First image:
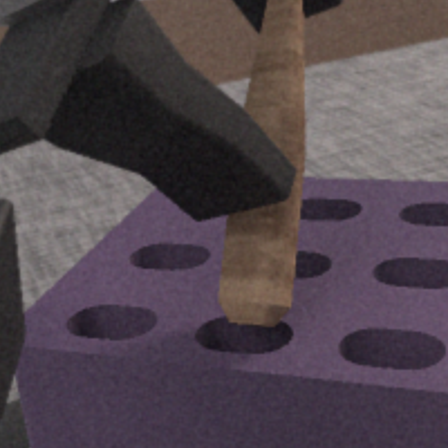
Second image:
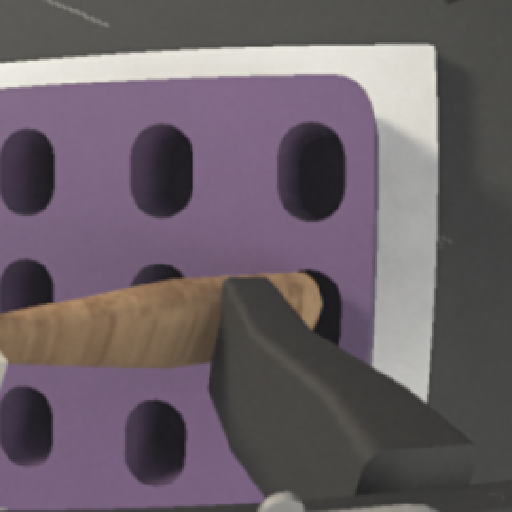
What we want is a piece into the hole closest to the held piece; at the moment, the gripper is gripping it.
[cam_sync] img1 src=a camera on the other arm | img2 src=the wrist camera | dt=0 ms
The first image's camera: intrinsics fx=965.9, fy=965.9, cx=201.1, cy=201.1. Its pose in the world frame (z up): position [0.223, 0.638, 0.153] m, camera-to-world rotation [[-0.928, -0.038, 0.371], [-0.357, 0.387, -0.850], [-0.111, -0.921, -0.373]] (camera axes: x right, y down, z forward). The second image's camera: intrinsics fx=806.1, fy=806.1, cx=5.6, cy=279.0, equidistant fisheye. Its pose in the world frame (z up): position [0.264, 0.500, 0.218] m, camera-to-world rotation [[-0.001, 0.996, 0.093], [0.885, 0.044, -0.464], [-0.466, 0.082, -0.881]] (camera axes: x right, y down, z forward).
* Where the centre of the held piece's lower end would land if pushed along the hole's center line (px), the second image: (308, 309)
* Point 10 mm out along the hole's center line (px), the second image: (301, 326)
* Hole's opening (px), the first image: (243, 334)
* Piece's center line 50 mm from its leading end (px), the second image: (100, 330)
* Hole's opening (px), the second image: (307, 319)
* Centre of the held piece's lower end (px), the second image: (306, 310)
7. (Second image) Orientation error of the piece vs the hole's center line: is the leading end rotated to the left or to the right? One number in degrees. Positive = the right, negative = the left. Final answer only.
34
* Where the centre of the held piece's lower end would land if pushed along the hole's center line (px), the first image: (252, 335)
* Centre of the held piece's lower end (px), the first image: (251, 325)
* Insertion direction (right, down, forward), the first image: [0.11, 0.92, 0.37]
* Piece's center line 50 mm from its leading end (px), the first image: (276, 80)
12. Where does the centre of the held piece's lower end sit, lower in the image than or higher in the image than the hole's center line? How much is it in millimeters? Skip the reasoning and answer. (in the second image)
Higher, 1.9 mm
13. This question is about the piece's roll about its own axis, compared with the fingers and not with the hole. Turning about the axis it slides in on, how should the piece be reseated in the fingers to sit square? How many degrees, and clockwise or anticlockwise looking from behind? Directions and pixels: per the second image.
27 degrees anticlockwise
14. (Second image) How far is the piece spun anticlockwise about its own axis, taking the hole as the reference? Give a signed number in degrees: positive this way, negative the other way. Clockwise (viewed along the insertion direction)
-27
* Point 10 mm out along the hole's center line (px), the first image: (238, 289)
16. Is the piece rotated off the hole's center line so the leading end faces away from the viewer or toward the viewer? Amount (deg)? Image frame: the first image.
Toward, 32°
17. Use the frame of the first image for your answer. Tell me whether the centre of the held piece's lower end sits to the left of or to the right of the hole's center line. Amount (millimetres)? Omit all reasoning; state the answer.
Right, 1.8 mm
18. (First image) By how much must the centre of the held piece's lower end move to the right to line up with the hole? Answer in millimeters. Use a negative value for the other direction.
-1.8
